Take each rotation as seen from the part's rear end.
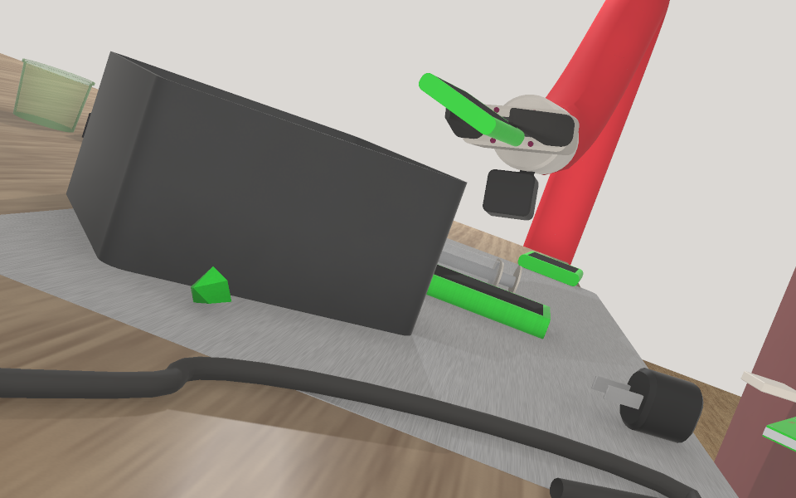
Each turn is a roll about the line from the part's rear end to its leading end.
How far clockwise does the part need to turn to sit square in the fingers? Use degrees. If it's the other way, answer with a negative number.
29.1
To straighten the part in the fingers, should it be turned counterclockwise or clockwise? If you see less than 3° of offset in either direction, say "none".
Clockwise
